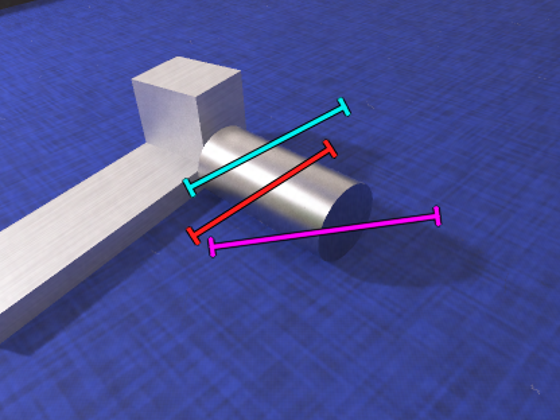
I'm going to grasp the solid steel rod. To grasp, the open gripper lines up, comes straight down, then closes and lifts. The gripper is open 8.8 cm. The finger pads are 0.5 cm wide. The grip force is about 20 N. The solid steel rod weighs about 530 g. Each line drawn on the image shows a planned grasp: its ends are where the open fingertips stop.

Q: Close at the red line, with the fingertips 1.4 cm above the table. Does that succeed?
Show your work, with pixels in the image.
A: Open fingertips: [193, 235] and [330, 148]
Way in: clear.
The fingers overlap it by 2.0 cm from their tips.
Width at the pads: 3.4 cm
Once gripped, the pads press on it head-on.
Weight: about 530 g
Center of mass: [280, 188], 0.8 cm horizontally from the middle of where it's gripped
The pads can hold that.
Answer: Yes
